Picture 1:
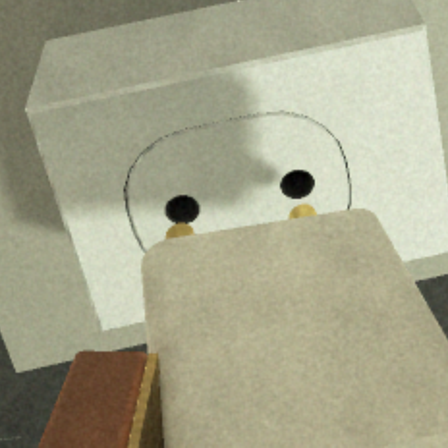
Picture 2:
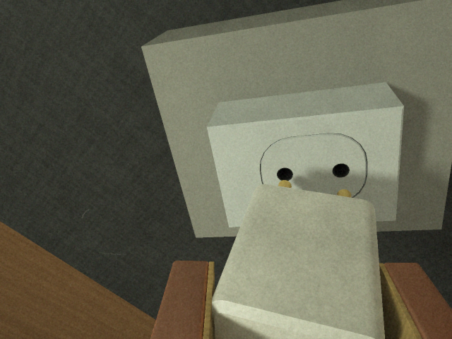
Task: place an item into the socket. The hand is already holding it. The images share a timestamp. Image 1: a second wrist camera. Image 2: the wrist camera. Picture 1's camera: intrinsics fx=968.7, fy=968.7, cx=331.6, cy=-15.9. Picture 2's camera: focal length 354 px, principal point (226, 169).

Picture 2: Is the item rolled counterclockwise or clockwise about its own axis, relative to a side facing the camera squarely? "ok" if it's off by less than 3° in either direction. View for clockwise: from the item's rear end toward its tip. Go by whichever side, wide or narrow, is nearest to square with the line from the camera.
ok
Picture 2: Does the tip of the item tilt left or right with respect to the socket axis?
right
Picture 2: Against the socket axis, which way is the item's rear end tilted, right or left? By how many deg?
left, 8°
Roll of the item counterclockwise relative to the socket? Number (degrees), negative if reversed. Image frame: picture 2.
-10
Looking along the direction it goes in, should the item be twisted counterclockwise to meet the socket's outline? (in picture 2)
Yes.
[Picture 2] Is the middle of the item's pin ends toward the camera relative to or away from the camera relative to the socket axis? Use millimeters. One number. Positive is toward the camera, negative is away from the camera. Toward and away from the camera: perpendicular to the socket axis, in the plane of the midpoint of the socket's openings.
-1
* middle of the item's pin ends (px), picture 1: (241, 223)
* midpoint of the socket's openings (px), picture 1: (240, 197)
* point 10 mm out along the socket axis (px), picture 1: (243, 234)
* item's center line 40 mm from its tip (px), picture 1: (306, 415)
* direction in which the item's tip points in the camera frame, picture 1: [-0.27, -0.34, 0.90]
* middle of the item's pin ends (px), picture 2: (314, 189)
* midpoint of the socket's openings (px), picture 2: (312, 172)
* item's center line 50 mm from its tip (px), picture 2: (293, 320)
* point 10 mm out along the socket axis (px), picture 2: (314, 188)
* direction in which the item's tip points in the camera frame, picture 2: [0.29, -0.53, 0.80]
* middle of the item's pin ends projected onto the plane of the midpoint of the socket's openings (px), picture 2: (312, 175)
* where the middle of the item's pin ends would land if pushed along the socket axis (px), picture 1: (238, 191)
